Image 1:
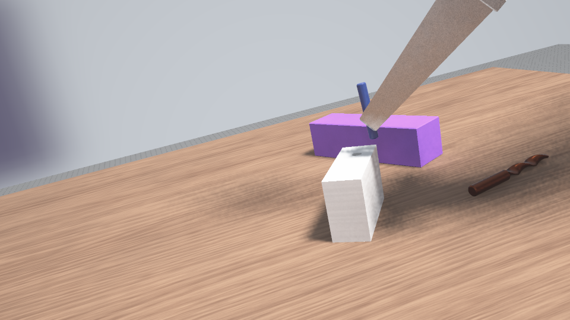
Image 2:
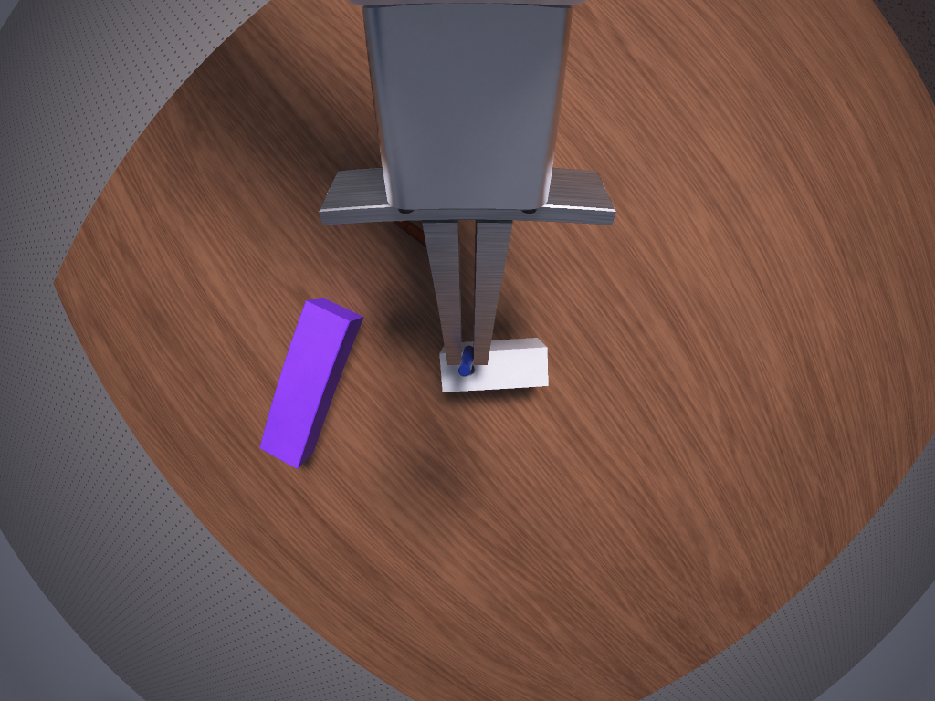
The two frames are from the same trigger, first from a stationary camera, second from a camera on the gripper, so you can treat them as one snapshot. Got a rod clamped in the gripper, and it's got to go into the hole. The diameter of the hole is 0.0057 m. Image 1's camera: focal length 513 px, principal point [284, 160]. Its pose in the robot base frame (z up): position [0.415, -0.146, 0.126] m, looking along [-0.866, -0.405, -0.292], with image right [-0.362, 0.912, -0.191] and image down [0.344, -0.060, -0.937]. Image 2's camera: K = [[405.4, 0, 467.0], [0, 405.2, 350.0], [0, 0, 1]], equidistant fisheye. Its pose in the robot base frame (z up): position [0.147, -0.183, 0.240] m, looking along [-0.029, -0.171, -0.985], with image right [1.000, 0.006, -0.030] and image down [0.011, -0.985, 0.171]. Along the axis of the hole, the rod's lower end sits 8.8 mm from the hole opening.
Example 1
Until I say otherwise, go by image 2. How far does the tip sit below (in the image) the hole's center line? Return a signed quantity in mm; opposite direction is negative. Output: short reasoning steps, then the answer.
Tip at [469, 350], hole at [469, 369]
Gap along the axis ≈ 8.8 mm
Pushed straight in, it lands at [469, 347]
Its miss has a component of 22.2 px toward the top of the picture
Scale that way ≈ 1.91 px/mm
Offset = 22.2 / 1.91 = 11.6 mm
Answer: -11.6
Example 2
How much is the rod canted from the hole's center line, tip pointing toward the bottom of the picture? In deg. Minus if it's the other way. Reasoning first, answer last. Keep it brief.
Tip at [469, 350]
30 mm back along its center line: [464, 369]
If it were straight, that would be at [467, 362]
The difference has a component of 6.9 px toward the bottom of the picture
At about 2.34 px/mm, that's 6.9 / 2.34 = 2.9 mm
Its rear end leans asin(2.9 / 30) = 6° that way, so its tip points toward the top of the picture
Answer: -6
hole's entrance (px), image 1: [356, 153]
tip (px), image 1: [374, 138]
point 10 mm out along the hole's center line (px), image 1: [354, 137]
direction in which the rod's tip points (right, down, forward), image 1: [0.27, 0.94, 0.22]
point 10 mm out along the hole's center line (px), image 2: [468, 374]
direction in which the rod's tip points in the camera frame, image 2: [0.07, -0.27, 0.96]
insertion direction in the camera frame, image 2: [0.03, -0.17, 0.98]
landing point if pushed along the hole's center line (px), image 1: [376, 152]
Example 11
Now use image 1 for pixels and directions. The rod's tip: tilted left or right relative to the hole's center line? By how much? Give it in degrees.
right, 5°
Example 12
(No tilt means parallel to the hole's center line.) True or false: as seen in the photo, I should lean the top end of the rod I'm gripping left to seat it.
False
